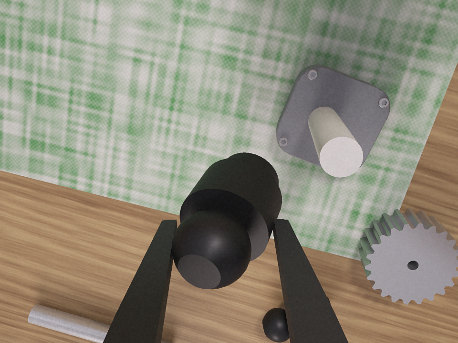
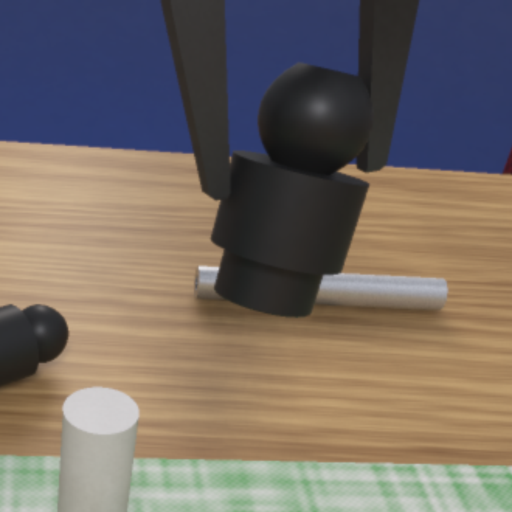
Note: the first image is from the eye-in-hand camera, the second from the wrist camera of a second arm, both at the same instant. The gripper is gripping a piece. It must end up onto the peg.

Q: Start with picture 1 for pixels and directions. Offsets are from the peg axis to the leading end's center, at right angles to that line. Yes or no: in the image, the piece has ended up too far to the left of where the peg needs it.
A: Yes
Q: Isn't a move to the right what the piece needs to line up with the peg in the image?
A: Yes
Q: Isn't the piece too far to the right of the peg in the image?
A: No
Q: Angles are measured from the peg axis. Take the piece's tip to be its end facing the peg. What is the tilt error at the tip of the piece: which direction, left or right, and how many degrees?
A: Right, 14.4°
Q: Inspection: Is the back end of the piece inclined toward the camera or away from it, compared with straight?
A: The back end is inclined 11.4° away from the camera.
